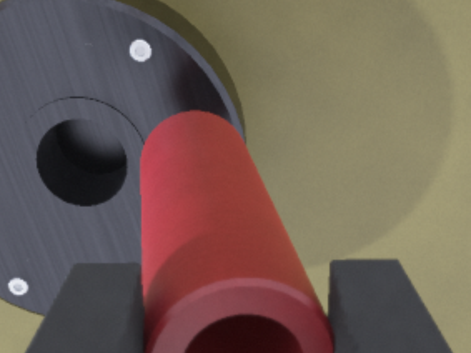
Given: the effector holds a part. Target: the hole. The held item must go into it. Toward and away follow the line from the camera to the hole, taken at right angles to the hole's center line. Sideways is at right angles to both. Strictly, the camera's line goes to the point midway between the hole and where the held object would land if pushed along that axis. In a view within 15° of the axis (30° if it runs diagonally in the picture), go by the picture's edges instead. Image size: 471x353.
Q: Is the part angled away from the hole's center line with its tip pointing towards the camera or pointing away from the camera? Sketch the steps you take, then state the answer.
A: Tip at [194, 165]
50 mm back along its center line: [217, 259]
If it were straight, that would be at [181, 271]
The difference has a component of 21.3 px towards the camera
At about 6.05 px/mm, that's 21.3 / 6.05 = 3.5 mm
Its back end leans asin(3.5 / 50) = 4° that way, so its tip points away from the camera
Answer: away

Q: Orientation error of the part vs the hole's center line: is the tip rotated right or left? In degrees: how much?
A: left, 5 degrees

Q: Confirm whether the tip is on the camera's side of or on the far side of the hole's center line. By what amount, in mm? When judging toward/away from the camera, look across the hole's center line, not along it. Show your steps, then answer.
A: Tip at [194, 165], hole at [82, 163]
Gap along the axis ≈ 31.5 mm
Pushed straight in, it lands at [199, 123]
Its miss has a component of 78.5 px towards the camera
Scale that way ≈ 3.91 px/mm
Offset = 78.5 / 3.91 = 20.1 mm
Answer: camera's side, 20.1 mm

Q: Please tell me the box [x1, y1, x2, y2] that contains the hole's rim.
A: [36, 119, 127, 206]

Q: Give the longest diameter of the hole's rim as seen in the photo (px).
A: 94 px

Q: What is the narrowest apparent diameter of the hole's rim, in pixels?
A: 85 px

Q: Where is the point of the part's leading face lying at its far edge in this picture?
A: [177, 213]

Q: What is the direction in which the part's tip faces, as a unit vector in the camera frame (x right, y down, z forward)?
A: [-0.11, -0.43, 0.90]

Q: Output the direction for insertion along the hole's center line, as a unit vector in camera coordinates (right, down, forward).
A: [0.00, -0.46, 0.89]

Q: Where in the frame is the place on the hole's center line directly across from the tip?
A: [57, 210]
